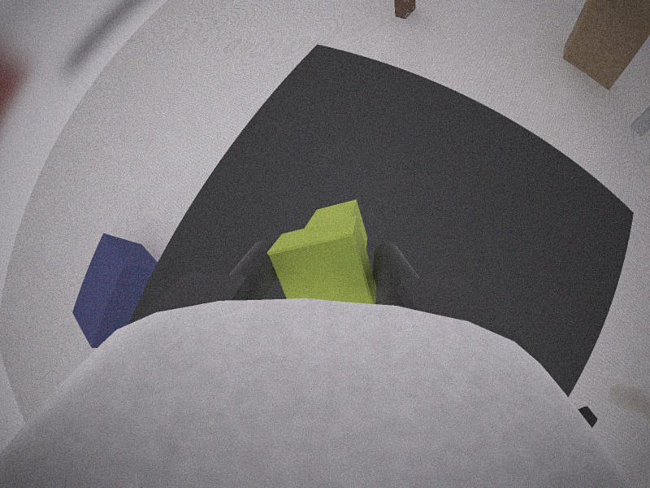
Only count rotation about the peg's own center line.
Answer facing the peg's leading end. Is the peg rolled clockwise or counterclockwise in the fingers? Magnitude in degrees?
18 degrees clockwise
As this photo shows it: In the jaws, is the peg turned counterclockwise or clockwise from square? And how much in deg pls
18 degrees counterclockwise
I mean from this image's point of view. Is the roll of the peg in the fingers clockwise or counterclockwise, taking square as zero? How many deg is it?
18 degrees counterclockwise
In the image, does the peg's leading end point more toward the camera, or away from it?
Away
